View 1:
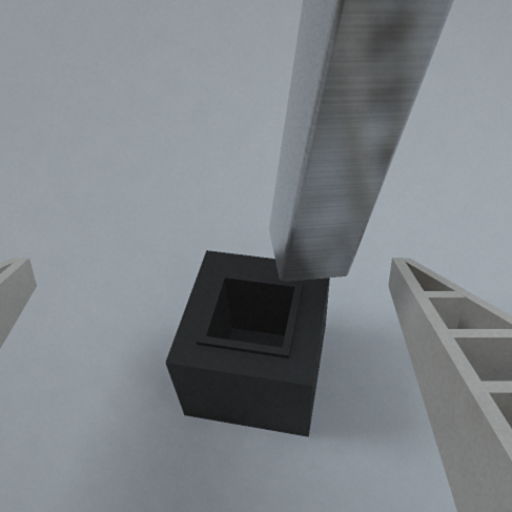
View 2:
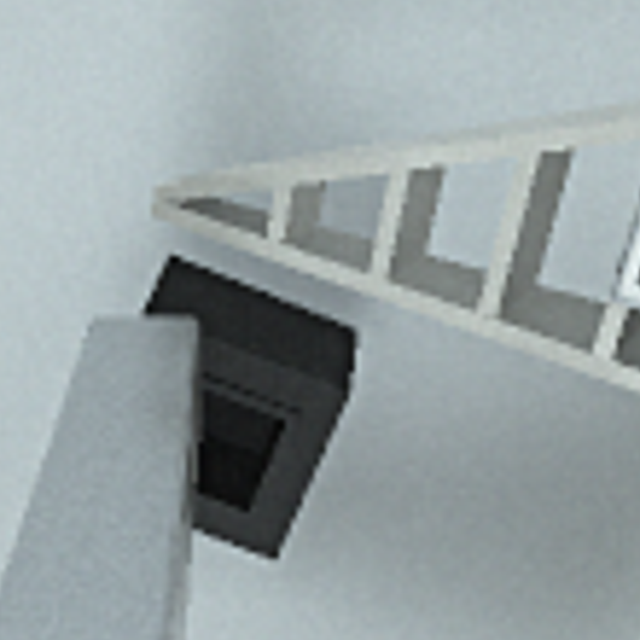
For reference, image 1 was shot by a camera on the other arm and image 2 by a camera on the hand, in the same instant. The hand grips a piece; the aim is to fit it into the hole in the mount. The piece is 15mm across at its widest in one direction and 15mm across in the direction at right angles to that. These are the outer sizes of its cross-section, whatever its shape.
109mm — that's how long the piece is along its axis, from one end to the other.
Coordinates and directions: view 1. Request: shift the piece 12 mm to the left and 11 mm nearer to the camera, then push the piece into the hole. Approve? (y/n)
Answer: No. Swing the piece's tail end 7° to the left and 5° further from the camera, pivoting on its tip. Twist it 21° clockwise, as seen from its tail end. Then make that move, and push it straight in.
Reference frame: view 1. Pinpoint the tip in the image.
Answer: x=307, y=250
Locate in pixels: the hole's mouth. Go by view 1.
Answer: x=251, y=310
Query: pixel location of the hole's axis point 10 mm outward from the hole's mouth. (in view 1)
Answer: x=249, y=280
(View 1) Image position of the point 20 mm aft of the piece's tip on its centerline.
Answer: x=325, y=183
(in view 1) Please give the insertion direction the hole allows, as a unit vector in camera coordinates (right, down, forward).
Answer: [0.04, 0.63, 0.77]
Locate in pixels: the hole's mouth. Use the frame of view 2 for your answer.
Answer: x=216, y=448
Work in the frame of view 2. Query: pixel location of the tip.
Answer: x=145, y=373
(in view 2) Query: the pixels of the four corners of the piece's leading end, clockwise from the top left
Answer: x=88, y=317, x=199, y=317, x=201, y=426, x=93, y=426
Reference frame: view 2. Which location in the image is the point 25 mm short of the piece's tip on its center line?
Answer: x=134, y=431
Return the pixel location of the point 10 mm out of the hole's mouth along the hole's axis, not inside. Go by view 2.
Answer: x=207, y=479
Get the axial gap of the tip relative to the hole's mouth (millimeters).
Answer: 7 mm
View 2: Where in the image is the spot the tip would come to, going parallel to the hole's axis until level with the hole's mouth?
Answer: x=153, y=354
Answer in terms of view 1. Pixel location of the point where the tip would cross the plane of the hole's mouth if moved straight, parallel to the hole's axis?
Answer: x=307, y=270
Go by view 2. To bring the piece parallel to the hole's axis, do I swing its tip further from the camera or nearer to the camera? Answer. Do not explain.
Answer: Nearer
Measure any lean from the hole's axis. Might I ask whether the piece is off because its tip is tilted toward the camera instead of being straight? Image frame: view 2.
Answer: No
